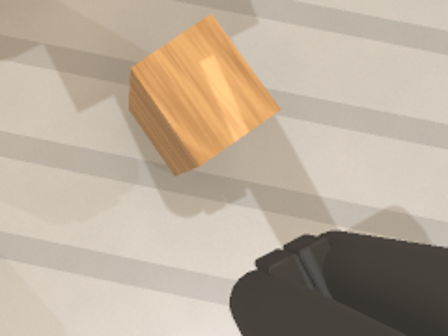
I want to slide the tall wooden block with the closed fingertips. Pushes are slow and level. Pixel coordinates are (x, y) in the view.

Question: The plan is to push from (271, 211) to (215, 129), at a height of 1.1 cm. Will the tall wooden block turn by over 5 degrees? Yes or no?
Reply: Yes
